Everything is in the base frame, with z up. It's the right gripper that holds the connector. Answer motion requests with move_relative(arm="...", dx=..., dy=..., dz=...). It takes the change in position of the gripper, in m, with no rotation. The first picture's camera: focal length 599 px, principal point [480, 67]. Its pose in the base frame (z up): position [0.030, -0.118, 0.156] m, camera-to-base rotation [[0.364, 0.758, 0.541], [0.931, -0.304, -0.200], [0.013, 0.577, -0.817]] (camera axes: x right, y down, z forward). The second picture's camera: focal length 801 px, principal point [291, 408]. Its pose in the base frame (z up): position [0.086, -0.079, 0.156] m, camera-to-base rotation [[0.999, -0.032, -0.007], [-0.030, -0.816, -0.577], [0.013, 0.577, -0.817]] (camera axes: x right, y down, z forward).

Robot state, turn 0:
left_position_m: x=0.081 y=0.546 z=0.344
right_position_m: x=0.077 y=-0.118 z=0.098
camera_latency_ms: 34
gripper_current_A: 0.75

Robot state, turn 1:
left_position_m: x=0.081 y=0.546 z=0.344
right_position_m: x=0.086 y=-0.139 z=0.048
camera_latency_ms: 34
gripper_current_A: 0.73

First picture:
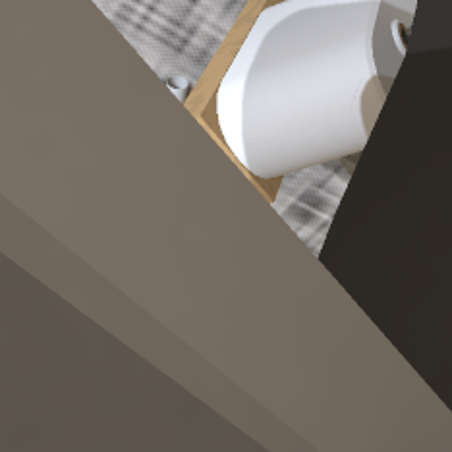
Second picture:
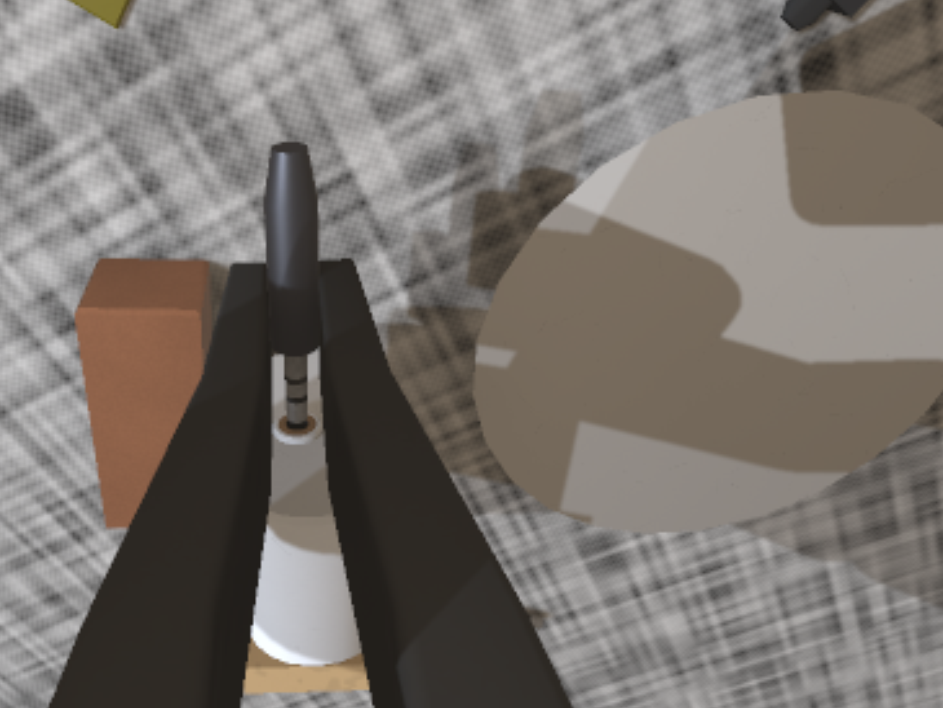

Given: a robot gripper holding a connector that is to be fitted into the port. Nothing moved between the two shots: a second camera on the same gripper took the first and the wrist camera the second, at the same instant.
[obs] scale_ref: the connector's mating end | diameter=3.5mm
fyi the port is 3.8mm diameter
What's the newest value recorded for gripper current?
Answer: 0.73 A
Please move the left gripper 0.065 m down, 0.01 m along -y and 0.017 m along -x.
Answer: move_relative(arm="left", dx=-0.017, dy=-0.010, dz=-0.065)
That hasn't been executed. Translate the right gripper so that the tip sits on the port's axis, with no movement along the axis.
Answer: move_relative(arm="right", dx=0.000, dy=0.000, dz=0.000)
